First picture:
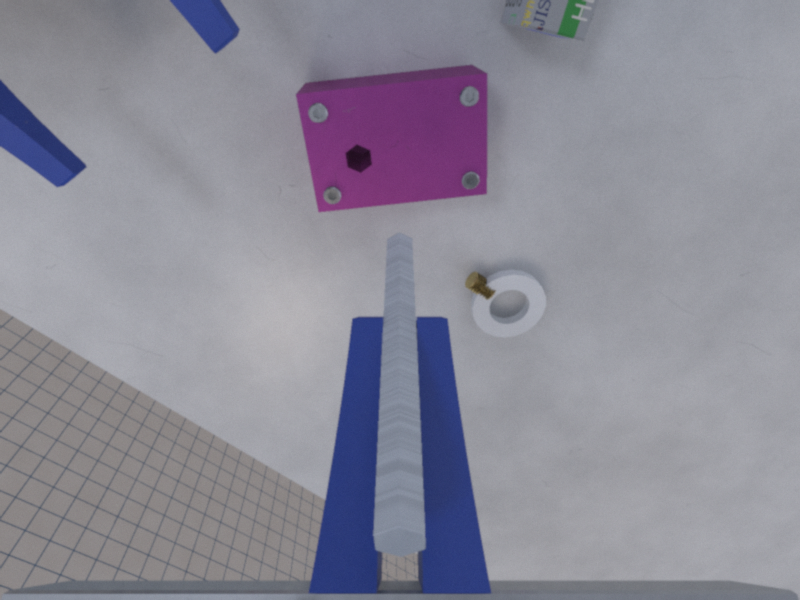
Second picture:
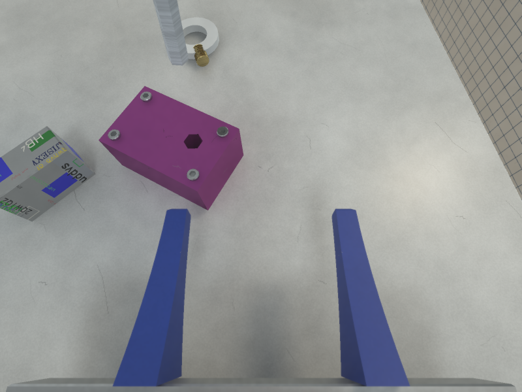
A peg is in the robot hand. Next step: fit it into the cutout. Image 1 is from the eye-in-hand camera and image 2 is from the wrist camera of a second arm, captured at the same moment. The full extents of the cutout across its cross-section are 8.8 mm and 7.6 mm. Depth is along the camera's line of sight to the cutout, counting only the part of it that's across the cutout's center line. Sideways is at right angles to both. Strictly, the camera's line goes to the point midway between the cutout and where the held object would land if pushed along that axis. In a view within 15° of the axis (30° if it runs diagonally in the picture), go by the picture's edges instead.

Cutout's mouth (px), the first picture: [358, 158]
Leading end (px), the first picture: [399, 244]
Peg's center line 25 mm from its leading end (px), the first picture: [399, 297]
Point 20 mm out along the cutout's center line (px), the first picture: [357, 178]
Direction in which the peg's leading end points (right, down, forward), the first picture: [0.00, -0.58, 0.81]
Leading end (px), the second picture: [178, 59]
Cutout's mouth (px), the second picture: [193, 141]
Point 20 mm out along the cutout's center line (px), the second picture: [181, 113]
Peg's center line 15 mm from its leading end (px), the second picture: [170, 24]
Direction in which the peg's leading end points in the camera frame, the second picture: [-0.05, 0.40, 0.91]
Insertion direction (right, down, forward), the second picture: [0.03, 0.37, 0.93]
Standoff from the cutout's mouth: 28.9 mm
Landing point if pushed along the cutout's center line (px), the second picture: [195, 107]
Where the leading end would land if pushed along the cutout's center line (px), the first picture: [395, 206]
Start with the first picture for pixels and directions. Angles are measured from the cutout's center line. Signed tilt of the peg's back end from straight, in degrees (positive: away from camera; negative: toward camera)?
+4°
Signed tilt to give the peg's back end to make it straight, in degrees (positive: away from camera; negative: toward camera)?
-4°
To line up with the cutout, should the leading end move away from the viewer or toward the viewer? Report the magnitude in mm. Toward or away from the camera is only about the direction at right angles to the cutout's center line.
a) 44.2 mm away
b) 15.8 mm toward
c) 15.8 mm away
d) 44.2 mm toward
b
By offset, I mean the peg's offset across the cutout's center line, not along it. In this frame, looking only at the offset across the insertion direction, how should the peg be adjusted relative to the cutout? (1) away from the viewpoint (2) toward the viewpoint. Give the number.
2
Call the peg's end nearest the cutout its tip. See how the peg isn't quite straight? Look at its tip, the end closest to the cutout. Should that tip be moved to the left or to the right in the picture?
Left
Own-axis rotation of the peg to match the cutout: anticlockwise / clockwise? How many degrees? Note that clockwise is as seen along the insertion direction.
3 degrees anticlockwise
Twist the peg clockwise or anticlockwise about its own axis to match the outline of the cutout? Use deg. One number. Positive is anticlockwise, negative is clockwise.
3
